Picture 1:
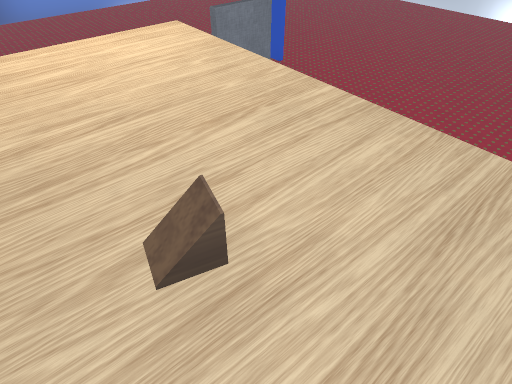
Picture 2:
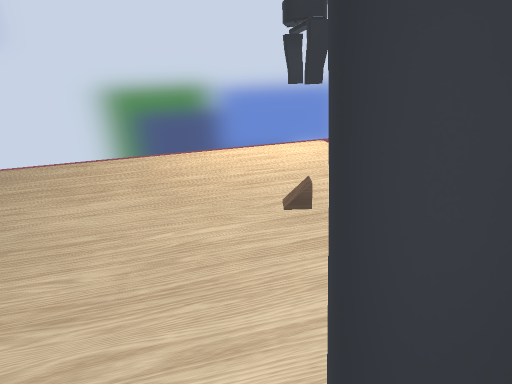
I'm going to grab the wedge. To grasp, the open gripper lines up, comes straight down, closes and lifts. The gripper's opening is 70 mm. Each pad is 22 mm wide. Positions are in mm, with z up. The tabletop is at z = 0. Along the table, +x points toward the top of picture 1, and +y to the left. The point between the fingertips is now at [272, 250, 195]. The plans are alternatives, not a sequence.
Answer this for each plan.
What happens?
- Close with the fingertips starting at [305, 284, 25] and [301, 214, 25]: It slips out as the fingers close.
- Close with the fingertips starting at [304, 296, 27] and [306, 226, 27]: A finger catches its edge, and pushes it aside.
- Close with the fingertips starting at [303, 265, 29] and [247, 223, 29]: It's held firmly, and lifts cleanly.
